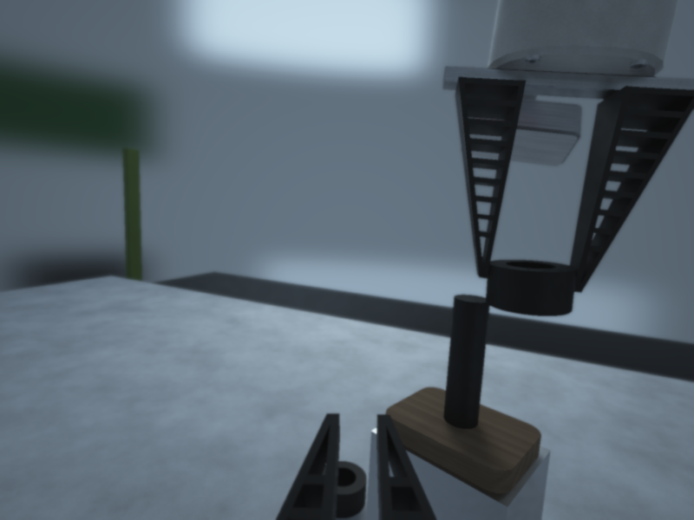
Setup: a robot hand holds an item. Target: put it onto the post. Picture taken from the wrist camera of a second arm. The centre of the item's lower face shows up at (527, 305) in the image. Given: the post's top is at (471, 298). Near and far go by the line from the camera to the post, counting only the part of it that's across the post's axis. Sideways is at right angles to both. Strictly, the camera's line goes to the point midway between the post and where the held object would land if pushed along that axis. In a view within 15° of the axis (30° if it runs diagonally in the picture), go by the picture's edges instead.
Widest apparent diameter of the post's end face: 37 px
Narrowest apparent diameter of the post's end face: 7 px
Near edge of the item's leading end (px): (529, 315)
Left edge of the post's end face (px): (454, 296)
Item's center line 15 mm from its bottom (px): (529, 270)
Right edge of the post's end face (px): (490, 300)
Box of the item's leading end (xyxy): [485, 296, 572, 316]
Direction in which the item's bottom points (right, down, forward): [-0.01, 0.99, 0.14]
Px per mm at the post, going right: 2.3
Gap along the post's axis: 1 mm
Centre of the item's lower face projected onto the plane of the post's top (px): (526, 307)
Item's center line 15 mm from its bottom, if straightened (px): (531, 270)

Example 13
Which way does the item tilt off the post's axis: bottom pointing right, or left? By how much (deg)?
Right, 2 degrees

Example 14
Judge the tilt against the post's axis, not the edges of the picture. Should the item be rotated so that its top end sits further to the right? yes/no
yes

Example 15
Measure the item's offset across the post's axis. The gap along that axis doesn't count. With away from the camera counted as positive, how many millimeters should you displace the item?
4 mm
